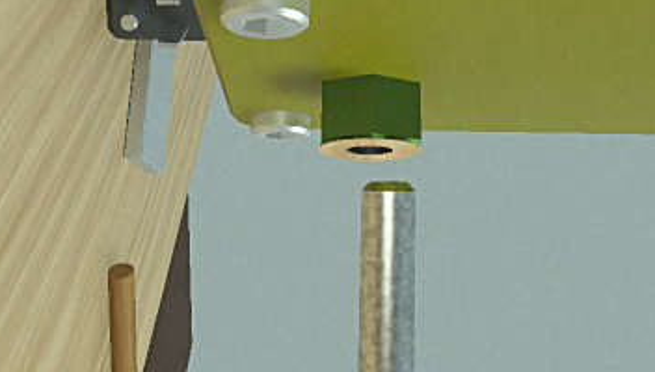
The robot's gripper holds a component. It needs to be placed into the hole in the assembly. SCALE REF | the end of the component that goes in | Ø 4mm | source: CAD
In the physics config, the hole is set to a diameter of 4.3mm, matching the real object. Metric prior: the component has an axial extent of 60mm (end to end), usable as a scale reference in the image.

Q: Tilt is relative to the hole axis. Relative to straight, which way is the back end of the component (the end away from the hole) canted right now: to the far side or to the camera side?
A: Far side

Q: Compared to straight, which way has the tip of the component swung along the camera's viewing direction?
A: Toward the camera

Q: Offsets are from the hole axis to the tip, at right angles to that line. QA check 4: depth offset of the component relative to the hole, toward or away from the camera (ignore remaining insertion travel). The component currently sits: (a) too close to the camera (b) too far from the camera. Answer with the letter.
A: a

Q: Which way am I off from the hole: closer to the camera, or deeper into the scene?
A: Closer to the camera.

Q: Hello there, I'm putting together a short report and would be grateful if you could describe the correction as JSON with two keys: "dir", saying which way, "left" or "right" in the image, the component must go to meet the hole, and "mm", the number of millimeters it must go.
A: {"dir": "left", "mm": 1.6}

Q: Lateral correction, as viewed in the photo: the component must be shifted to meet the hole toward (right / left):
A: Left
